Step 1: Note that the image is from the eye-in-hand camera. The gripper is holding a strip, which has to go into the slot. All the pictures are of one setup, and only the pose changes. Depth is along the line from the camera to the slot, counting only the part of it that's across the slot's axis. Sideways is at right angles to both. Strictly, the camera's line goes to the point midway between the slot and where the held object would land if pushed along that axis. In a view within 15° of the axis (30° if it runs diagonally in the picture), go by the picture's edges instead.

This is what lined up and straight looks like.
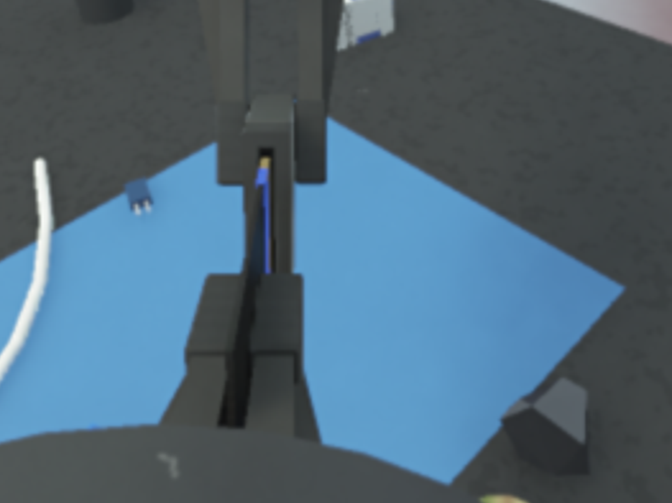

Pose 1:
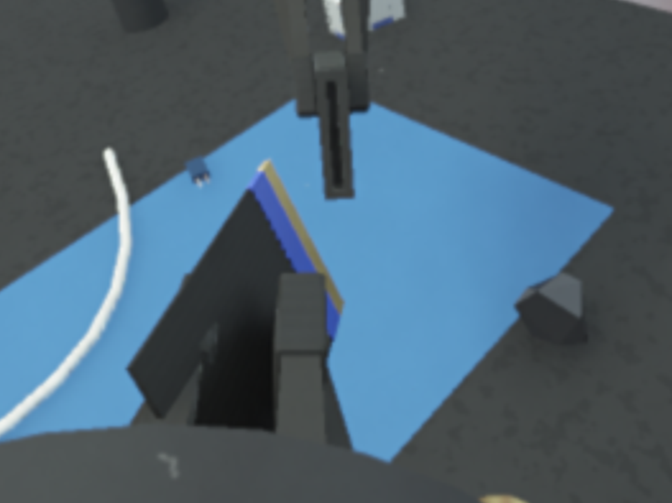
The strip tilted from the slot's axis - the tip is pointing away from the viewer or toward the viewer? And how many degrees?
2.3 degrees toward
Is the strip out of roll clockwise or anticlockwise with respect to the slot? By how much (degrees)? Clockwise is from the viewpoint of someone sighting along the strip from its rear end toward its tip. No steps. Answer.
21.7 degrees anticlockwise
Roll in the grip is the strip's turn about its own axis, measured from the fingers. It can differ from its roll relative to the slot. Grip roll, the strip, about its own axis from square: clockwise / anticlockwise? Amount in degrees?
26.6 degrees anticlockwise

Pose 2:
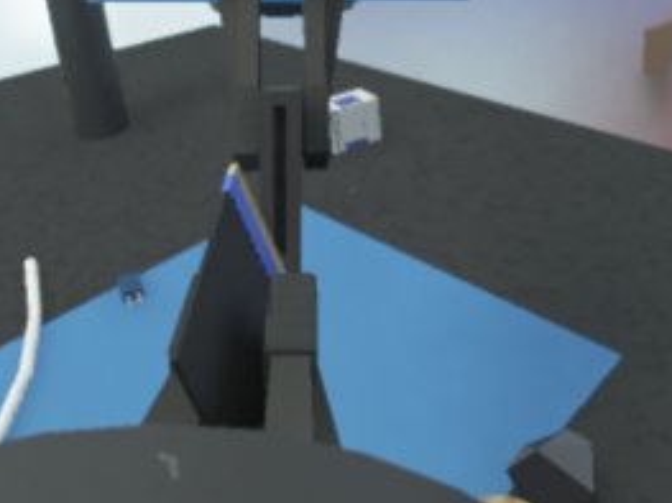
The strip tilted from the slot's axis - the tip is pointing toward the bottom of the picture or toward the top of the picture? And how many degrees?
13.4 degrees up
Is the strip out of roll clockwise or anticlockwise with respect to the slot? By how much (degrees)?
21.6 degrees anticlockwise
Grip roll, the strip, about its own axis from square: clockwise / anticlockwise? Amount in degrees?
21.6 degrees anticlockwise

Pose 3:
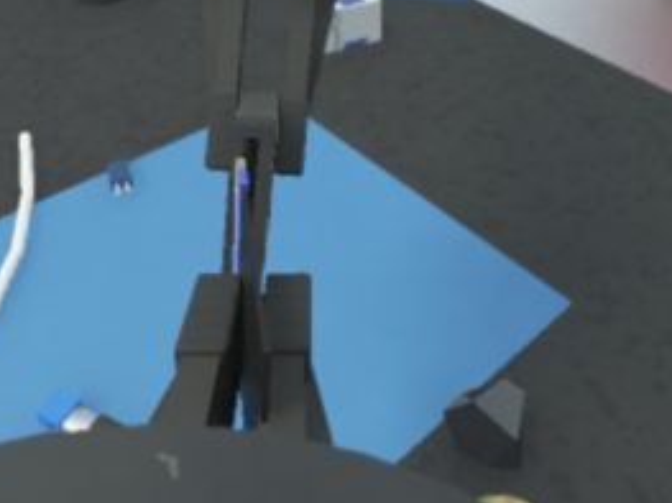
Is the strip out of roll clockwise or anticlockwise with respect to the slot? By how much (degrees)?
2.9 degrees anticlockwise
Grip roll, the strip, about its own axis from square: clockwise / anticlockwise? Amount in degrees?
2.7 degrees clockwise

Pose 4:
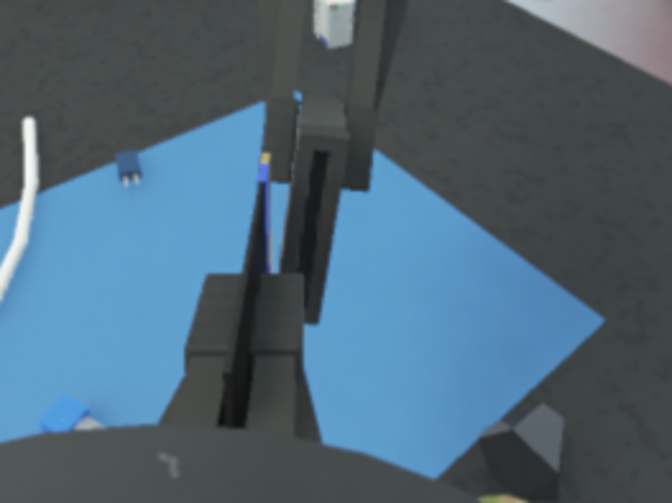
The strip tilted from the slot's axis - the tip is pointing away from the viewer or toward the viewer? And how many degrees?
2.6 degrees toward
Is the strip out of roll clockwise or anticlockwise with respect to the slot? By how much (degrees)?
7.7 degrees anticlockwise
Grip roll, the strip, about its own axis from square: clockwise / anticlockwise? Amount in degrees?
0.0 degrees

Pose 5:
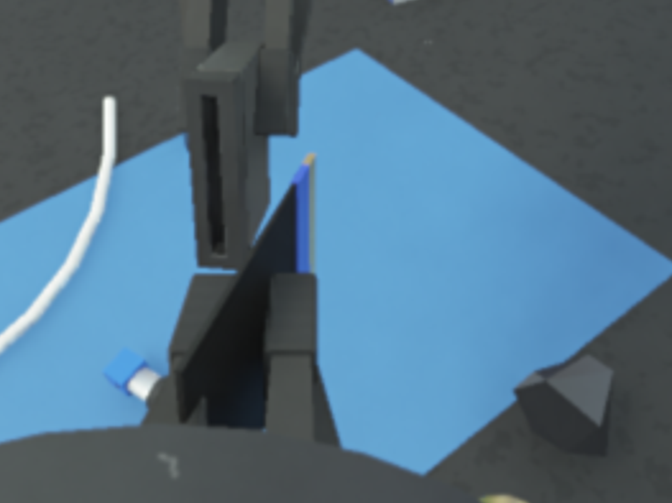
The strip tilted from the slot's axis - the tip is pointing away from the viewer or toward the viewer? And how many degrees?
2.3 degrees toward
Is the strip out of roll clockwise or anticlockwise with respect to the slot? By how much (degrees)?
0.0 degrees
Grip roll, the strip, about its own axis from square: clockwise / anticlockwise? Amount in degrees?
0.4 degrees anticlockwise

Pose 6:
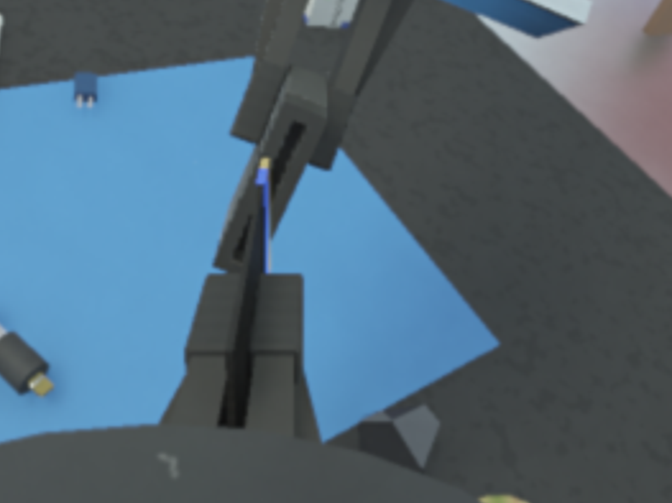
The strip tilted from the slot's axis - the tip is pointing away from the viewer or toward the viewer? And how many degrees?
3.2 degrees away
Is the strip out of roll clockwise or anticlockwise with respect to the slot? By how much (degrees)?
23.0 degrees anticlockwise
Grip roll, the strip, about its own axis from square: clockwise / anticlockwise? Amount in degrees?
0.0 degrees

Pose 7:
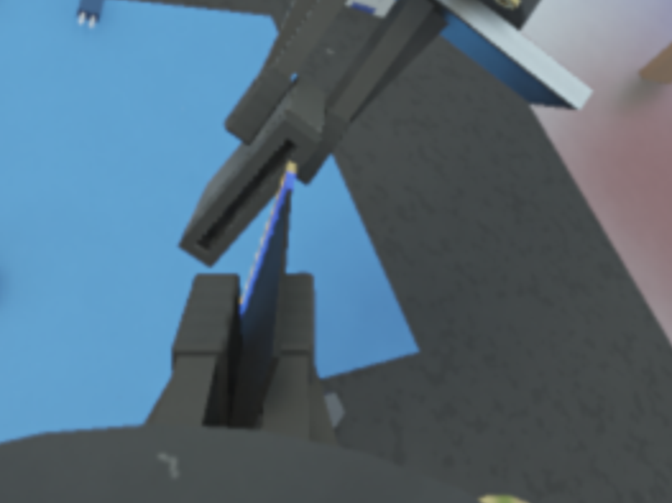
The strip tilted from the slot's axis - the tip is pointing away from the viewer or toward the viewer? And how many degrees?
7.6 degrees away
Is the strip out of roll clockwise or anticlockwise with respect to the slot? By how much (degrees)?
19.6 degrees anticlockwise
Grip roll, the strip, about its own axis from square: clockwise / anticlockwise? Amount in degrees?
18.0 degrees clockwise
